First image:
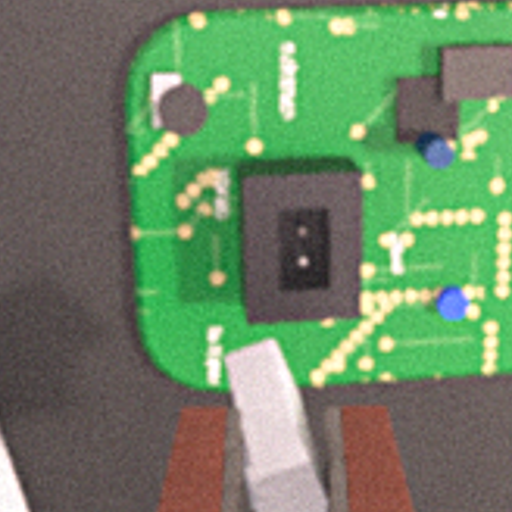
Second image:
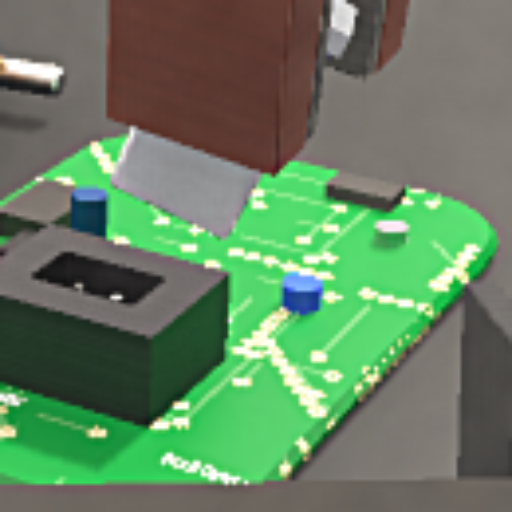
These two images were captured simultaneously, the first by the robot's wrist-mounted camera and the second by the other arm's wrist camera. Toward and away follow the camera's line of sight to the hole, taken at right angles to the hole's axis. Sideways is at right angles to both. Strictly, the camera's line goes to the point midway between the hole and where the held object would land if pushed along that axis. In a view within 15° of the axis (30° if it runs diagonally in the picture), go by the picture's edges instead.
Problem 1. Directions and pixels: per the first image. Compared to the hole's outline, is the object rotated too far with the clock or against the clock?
against
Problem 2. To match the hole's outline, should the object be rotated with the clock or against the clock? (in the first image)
with
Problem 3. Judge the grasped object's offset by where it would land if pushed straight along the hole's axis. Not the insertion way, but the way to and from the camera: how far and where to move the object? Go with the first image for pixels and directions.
9 mm closer to the camera
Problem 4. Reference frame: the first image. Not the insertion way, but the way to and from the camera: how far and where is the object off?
9 mm too far from the camera
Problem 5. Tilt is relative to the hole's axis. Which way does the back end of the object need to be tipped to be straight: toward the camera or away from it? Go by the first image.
The back end needs to be tipped toward the camera.
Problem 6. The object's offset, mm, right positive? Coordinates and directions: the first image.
-11 mm
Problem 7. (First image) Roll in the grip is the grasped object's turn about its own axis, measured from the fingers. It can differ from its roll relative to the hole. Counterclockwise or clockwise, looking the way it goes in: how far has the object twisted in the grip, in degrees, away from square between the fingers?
counterclockwise, 16 degrees
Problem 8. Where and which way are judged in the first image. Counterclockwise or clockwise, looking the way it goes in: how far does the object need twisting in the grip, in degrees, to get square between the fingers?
clockwise, 16 degrees
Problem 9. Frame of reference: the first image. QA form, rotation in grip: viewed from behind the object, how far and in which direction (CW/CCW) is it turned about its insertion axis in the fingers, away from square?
16° CCW
